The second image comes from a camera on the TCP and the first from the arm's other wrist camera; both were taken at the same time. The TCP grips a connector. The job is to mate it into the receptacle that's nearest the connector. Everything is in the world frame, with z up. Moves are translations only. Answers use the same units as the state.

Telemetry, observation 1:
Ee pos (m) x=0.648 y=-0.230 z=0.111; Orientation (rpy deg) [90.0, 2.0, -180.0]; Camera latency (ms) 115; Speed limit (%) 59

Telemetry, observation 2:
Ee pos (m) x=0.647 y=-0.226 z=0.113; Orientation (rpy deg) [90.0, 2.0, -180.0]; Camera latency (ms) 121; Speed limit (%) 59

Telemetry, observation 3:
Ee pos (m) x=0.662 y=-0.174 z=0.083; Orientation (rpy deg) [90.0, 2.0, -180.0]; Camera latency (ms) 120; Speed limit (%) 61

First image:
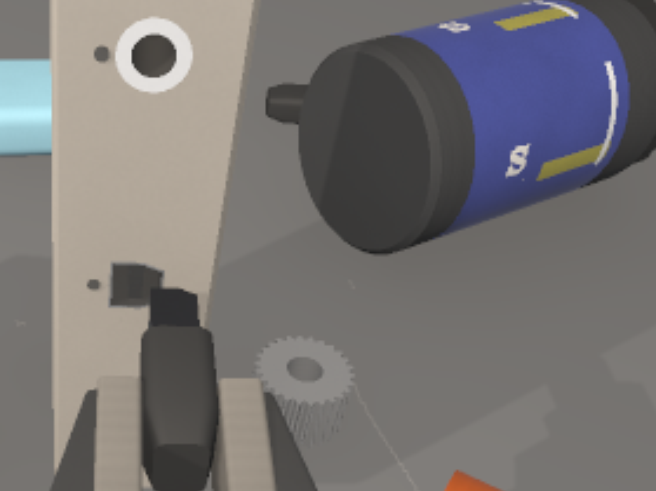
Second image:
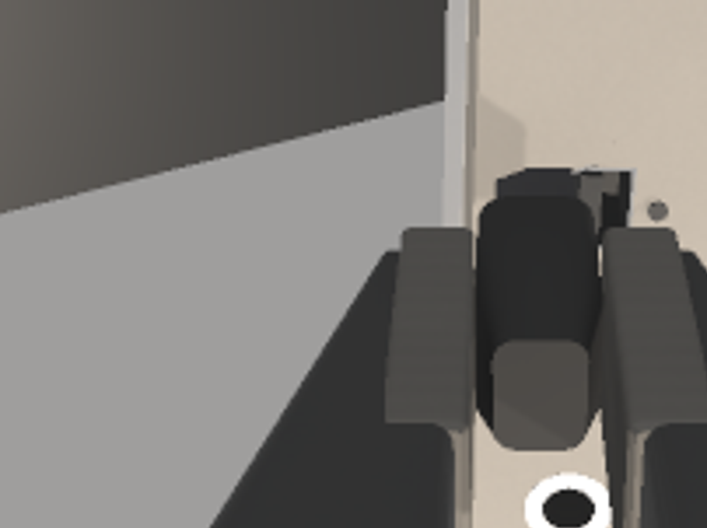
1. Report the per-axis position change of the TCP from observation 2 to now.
x=0.015 y=0.052 z=-0.030
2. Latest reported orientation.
[90.0, 2.0, -180.0]
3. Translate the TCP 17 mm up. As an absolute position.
x=0.662 y=-0.174 z=0.100
